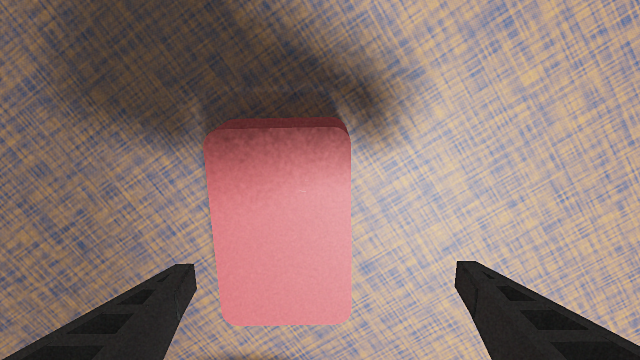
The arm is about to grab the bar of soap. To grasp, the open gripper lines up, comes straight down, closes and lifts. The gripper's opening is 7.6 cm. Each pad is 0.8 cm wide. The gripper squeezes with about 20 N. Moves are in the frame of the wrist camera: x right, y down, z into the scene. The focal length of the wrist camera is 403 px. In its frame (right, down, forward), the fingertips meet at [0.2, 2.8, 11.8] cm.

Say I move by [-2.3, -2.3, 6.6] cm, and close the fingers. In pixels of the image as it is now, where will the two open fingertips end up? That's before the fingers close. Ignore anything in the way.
[189, 192] and [355, 190]

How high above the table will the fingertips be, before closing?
0.7 cm

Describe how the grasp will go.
It's held firmly, and lifts cleanly.

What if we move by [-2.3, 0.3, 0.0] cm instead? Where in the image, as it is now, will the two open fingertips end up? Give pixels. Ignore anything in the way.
[116, 288] and [375, 285]

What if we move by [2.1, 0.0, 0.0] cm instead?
[268, 276] and [528, 273]

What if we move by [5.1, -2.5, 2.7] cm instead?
[359, 189] and [570, 186]

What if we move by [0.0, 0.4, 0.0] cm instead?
[195, 289] and [455, 287]

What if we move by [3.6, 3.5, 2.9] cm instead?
[317, 352] and [526, 350]

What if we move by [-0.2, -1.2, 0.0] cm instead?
[188, 235] and [448, 232]

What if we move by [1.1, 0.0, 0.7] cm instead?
[237, 270] and [482, 268]
